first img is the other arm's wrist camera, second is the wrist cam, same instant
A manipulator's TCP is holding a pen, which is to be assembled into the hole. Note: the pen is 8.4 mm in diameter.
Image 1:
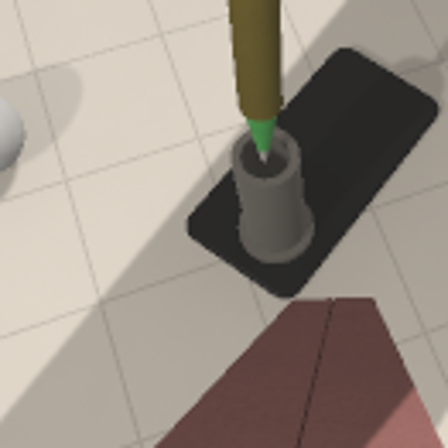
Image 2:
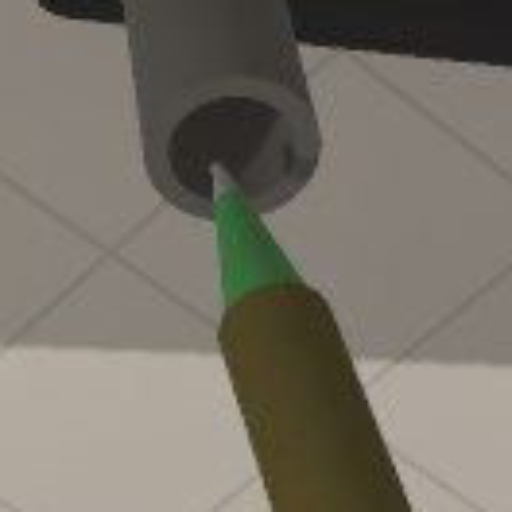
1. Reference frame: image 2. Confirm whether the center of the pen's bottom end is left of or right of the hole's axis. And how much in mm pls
left, 1.4 mm
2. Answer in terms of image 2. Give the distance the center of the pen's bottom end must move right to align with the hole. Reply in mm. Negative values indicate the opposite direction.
1.4
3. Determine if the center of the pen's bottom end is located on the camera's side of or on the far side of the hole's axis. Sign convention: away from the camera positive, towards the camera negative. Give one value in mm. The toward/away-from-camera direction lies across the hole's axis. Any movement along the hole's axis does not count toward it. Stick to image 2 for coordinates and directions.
0.3
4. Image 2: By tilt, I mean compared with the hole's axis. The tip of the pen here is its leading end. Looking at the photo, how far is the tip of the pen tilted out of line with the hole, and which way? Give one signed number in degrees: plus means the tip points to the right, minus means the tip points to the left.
-6°
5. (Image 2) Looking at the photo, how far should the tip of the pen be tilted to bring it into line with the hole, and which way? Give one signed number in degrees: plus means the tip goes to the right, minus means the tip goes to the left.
6°
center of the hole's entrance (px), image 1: x=265, y=156
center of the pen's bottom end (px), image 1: x=264, y=160
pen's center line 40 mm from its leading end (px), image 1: x=255, y=28
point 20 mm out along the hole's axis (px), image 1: x=257, y=106
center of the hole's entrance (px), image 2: x=232, y=150
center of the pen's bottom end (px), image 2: x=216, y=166
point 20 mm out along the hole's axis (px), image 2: x=266, y=320
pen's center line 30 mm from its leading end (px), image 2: x=314, y=435
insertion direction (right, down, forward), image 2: [-0.03, -0.45, 0.89]
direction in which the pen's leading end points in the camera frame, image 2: [-0.13, -0.44, 0.89]
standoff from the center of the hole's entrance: 1.2 mm
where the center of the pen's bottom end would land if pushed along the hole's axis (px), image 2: x=215, y=156
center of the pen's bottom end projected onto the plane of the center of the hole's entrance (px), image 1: x=264, y=162
